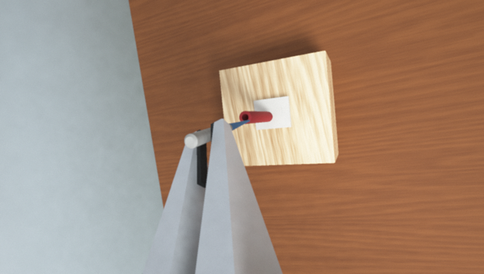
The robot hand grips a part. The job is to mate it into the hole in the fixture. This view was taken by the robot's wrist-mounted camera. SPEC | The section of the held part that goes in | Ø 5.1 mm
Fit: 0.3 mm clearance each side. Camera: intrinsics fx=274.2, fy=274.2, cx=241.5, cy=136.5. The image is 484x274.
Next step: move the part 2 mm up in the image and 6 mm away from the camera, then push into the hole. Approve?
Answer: Not yet. Tilt the part's back end 4° up in the image and 5° away from the camera, pivoting on its tip. Then make that move, and push it straight in.
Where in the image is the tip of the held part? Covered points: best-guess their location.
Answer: [249, 120]
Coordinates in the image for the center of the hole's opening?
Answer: [245, 117]
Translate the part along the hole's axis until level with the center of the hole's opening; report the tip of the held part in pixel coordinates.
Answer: [253, 120]
